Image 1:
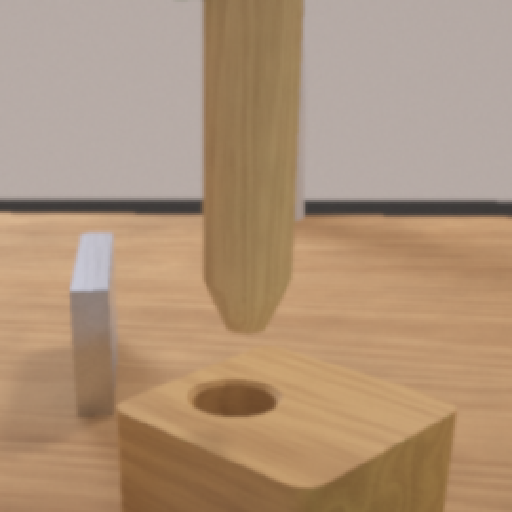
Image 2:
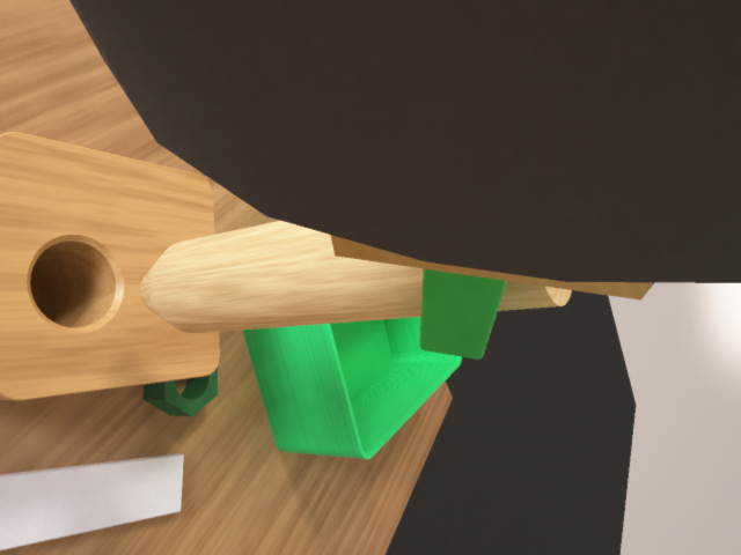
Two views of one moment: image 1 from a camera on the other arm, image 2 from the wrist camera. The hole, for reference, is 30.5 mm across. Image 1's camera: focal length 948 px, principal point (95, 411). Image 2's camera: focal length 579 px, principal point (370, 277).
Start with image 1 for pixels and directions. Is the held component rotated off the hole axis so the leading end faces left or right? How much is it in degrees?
0°

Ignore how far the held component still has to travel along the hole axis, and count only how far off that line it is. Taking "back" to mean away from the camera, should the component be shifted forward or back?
back
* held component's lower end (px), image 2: (158, 291)
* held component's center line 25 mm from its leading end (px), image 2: (209, 284)
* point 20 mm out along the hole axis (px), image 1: (235, 344)
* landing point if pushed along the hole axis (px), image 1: (244, 409)
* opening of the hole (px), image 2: (78, 283)
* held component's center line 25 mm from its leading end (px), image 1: (247, 254)
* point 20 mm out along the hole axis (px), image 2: (112, 277)
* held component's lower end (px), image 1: (246, 326)

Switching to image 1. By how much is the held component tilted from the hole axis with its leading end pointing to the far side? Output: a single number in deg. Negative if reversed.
0
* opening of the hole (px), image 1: (234, 396)
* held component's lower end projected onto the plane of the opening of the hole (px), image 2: (104, 299)

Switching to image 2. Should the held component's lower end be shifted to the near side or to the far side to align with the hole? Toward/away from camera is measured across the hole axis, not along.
near side

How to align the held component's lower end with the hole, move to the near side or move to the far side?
near side
